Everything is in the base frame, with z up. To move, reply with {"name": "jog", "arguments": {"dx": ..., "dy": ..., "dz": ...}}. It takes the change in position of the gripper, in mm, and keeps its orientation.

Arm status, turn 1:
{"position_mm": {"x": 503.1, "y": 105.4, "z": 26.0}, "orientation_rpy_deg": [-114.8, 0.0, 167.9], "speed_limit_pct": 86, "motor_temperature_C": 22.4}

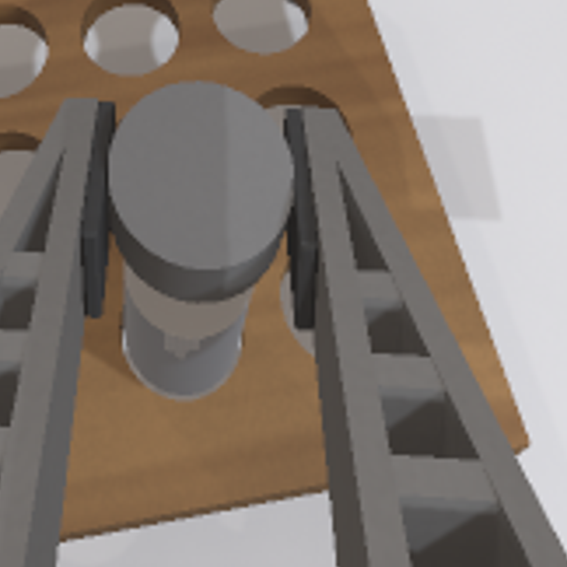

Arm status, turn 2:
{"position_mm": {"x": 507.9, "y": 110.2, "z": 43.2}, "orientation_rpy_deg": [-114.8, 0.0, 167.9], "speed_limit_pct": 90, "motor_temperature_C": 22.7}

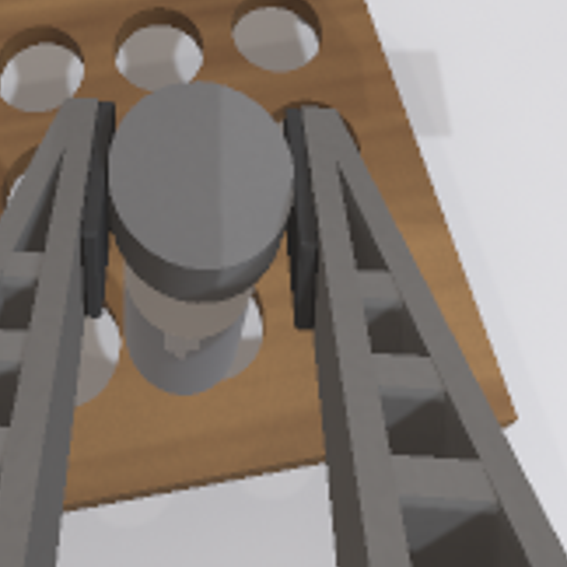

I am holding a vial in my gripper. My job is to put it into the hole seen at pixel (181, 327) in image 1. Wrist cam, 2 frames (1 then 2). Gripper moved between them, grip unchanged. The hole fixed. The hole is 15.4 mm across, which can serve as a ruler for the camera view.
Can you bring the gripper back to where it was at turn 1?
{"name": "jog", "arguments": {"dx": -4.8, "dy": -4.8, "dz": -17.2}}
